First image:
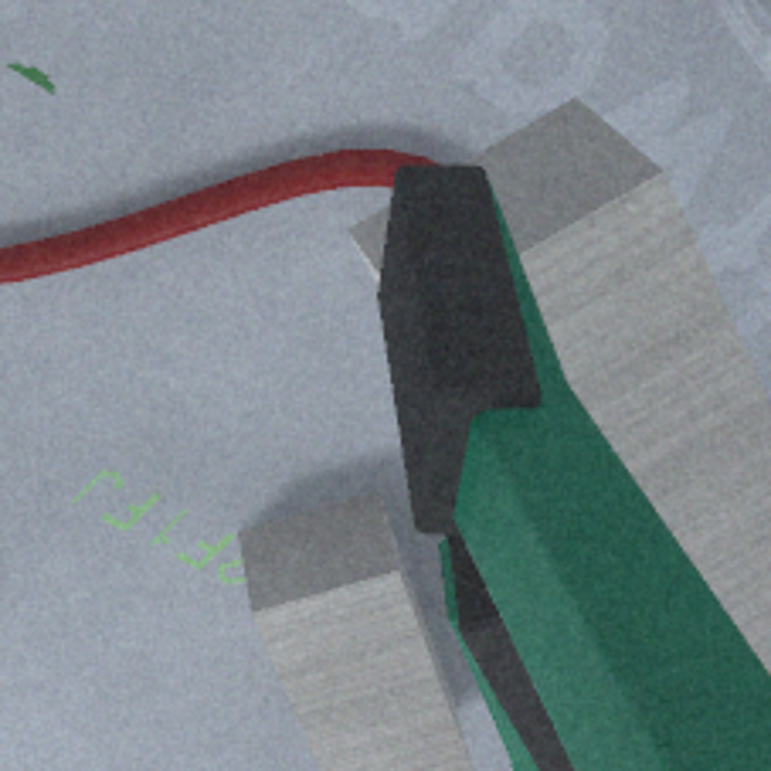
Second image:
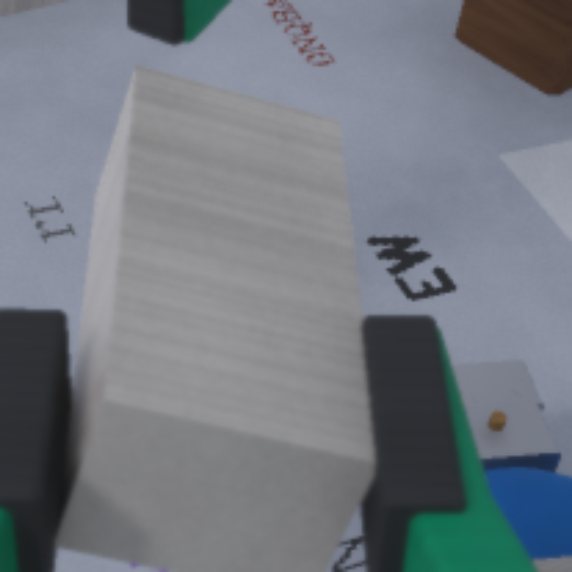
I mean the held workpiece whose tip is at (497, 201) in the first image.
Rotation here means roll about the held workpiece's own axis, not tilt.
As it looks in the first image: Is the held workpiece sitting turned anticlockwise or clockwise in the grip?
Anticlockwise
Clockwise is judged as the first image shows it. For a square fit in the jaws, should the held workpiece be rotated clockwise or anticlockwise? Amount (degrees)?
16 degrees clockwise
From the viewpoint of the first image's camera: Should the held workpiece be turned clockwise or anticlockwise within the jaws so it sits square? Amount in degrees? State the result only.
16 degrees clockwise
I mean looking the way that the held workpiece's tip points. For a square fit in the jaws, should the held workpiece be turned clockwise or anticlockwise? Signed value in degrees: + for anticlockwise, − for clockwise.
16
